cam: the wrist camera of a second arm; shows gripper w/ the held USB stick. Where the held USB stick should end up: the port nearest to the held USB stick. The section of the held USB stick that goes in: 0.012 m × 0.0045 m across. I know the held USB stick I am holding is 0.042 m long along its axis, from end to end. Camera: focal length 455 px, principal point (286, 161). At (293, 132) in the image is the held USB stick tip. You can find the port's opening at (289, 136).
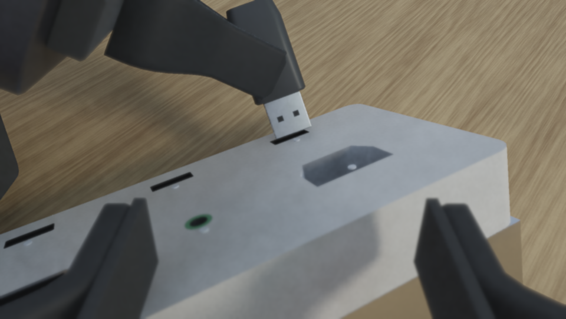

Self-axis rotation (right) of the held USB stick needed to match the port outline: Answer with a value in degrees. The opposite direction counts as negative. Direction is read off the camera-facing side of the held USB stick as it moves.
+15
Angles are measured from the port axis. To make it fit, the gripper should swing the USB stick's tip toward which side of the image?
Left
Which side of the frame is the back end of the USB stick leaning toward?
Left
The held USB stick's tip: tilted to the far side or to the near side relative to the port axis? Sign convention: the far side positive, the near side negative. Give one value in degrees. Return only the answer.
-11
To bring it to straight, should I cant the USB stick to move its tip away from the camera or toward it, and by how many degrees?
Tip away from the camera, 11°
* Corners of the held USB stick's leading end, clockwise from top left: (275, 138), (309, 125), (311, 126), (276, 139)
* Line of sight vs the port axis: 71 deg
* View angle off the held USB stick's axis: 83 deg
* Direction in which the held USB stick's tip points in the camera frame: [0.33, 0.93, 0.18]
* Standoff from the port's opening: 1.0 mm
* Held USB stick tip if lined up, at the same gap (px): (288, 133)
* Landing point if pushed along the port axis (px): (294, 135)
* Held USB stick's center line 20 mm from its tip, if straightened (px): (279, 71)
